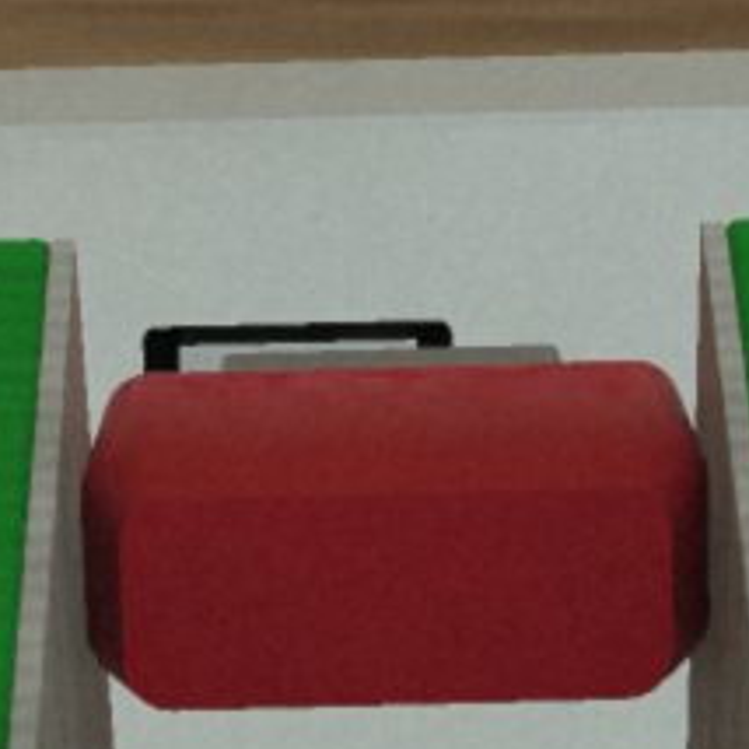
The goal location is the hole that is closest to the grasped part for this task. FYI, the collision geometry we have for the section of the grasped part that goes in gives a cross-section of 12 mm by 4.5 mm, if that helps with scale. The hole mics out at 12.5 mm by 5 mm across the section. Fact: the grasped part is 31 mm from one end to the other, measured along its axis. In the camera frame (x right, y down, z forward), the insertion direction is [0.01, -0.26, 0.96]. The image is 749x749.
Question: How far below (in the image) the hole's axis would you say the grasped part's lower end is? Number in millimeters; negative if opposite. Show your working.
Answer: Leading end at (391, 410), hole at (298, 384)
Gap along the axis ≈ 21.7 mm
Pushed straight in, it lands at (389, 313)
Its miss has a component of 71.2 px up in the image
Scale that way ≈ 24.52 px/mm
Offset = 71.2 / 24.52 = 2.9 mm
Final answer: -2.9
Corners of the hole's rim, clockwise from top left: (141, 327), (452, 319), (454, 442), (146, 450)
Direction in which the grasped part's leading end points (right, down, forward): [0.01, -0.26, 0.96]
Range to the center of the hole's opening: 18.1 cm
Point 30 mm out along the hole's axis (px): (284, 538)
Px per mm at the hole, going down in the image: 24.4
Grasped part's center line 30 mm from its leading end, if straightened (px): (396, 594)
